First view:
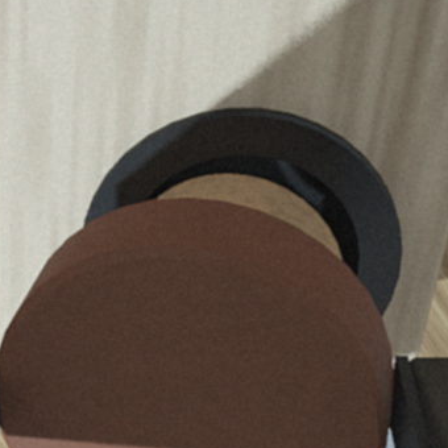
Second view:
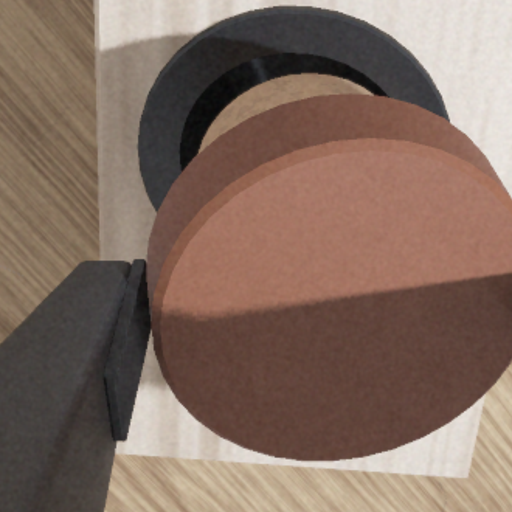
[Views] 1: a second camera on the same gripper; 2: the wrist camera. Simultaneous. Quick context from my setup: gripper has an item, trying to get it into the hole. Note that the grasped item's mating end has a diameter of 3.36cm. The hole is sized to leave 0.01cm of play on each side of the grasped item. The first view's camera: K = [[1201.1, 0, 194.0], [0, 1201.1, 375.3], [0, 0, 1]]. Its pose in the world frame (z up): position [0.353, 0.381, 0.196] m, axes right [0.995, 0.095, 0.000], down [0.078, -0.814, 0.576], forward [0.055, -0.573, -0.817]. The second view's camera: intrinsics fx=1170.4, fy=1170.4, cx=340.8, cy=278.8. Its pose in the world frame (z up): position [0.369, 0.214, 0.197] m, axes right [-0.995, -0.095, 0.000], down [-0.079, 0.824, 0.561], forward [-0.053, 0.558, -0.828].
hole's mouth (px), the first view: (241, 264)
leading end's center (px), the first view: (234, 274)
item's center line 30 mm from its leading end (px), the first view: (194, 396)
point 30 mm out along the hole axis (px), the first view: (248, 386)
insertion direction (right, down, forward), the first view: [0.00, -0.58, 0.82]
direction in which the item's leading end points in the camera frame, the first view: [0.19, -0.56, 0.81]
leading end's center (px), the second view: (302, 172)
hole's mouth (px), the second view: (295, 161)
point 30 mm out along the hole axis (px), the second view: (287, 276)
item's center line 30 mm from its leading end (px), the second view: (341, 289)
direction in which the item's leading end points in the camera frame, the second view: [-0.19, -0.56, 0.81]
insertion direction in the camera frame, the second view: [0.00, -0.56, 0.83]
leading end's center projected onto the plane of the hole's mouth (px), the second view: (302, 162)
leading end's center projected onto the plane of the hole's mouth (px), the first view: (233, 263)
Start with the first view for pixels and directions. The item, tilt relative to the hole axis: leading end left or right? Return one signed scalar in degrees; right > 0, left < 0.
11
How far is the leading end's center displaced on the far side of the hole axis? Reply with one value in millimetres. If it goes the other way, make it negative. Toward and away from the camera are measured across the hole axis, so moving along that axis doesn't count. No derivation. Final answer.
-0.2
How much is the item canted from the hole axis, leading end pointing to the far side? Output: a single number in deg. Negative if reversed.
1
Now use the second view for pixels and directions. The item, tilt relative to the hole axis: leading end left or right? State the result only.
left
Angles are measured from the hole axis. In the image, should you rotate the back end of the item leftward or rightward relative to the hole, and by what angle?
Leftward, 11°
